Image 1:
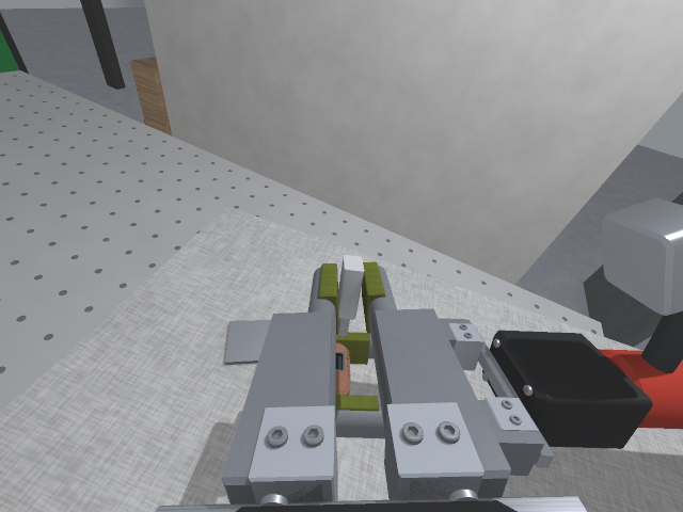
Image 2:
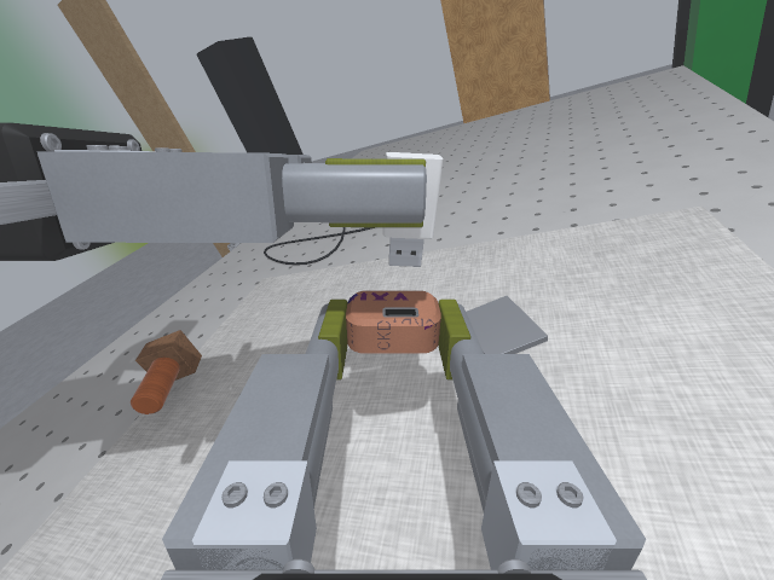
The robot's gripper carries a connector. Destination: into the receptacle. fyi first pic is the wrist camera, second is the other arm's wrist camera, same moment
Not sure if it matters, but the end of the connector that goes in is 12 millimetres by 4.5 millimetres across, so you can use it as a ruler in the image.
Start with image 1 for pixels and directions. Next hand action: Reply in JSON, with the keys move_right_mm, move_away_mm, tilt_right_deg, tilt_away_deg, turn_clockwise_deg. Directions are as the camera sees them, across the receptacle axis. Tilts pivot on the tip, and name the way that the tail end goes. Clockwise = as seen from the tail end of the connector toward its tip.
{"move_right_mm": 0.8, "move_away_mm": -1.0, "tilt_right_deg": 0, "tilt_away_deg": -3, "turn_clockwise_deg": 0}

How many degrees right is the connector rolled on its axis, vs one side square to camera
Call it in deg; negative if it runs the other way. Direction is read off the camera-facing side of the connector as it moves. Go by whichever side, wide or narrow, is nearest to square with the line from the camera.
7
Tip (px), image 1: (342, 329)
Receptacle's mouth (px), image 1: (338, 361)
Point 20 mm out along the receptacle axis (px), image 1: (343, 332)
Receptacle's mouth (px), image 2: (400, 312)
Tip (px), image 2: (404, 264)
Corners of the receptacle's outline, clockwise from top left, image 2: (385, 309), (415, 309), (416, 315), (385, 315)
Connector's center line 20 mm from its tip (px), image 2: (409, 212)
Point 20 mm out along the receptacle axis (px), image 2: (401, 268)
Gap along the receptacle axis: 21.4 mm
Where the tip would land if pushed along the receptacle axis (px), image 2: (403, 311)
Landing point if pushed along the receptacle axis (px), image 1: (337, 359)

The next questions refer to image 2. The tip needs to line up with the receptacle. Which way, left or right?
Left

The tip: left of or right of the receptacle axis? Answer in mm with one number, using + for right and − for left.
1.1
